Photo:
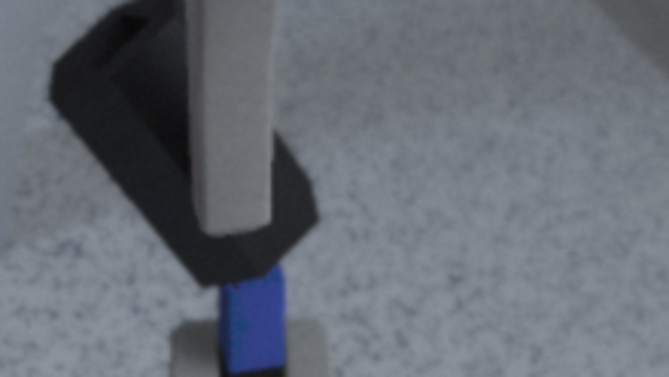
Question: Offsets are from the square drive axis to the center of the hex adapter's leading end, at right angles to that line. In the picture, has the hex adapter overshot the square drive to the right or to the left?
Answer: It has overshot to the right.
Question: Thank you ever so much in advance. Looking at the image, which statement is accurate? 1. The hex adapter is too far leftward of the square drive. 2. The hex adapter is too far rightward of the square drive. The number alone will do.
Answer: 2
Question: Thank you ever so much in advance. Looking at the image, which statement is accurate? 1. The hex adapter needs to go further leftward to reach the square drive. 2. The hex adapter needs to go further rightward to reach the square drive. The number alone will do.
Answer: 1
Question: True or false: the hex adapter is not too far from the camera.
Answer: True
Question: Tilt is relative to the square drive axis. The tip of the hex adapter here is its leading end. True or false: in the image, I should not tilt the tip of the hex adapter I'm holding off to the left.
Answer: False
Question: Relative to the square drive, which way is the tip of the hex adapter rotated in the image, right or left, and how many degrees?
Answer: Right, 32 degrees
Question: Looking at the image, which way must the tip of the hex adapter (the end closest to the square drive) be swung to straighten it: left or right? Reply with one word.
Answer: left
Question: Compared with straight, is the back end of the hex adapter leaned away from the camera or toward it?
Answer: Away from the camera
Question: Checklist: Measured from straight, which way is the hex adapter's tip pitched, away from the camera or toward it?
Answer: The tip is pitched 6° toward the camera.
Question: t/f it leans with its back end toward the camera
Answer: false
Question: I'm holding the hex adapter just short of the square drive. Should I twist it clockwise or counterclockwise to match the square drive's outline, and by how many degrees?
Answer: Clockwise, 25 degrees.
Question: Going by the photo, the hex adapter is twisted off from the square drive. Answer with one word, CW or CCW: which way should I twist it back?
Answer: CW
